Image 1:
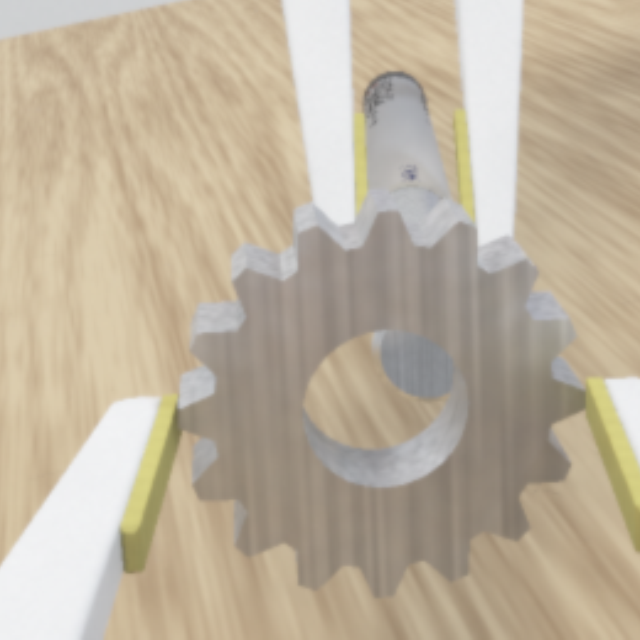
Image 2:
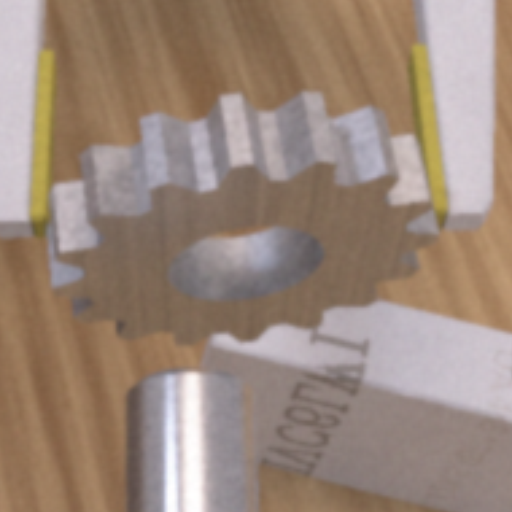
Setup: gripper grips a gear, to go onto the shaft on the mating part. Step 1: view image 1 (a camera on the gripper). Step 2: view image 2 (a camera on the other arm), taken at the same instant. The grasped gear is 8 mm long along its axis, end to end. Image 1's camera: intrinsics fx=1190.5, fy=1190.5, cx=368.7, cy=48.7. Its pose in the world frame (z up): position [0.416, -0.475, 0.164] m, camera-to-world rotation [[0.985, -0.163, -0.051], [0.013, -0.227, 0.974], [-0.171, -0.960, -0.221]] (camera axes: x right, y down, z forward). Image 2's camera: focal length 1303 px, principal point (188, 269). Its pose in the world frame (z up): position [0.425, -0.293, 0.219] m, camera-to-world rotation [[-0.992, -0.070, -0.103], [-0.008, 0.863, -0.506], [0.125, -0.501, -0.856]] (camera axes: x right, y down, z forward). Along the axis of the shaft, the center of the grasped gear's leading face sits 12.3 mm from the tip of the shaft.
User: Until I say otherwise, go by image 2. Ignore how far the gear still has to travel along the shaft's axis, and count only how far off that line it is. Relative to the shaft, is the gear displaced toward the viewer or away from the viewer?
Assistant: Toward the viewer
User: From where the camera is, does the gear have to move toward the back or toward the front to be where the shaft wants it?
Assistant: back
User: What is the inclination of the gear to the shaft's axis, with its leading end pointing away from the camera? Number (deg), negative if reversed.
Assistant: 0
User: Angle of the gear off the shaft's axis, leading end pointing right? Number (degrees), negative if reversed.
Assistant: 7
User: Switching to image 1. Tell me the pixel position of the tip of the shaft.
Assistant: (428, 352)
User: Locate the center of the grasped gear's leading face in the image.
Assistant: (376, 376)
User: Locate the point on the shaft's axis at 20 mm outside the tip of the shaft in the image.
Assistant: (440, 436)
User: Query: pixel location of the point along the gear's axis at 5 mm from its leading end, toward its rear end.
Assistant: (382, 397)
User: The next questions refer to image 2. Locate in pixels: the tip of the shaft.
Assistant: (189, 388)
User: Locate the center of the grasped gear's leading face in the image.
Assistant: (246, 265)
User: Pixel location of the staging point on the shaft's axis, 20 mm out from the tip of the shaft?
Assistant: (187, 215)
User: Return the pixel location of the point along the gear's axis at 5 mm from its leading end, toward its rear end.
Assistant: (239, 223)
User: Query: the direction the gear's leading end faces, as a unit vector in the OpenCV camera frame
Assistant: [0.13, 0.88, -0.45]
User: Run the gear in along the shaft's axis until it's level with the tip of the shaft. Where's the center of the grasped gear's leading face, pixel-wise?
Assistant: (250, 376)
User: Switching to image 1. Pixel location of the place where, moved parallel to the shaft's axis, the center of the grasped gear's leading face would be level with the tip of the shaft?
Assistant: (375, 329)
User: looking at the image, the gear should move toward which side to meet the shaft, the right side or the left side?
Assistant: the right side
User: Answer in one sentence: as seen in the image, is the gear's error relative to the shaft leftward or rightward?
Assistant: Its error is leftward.
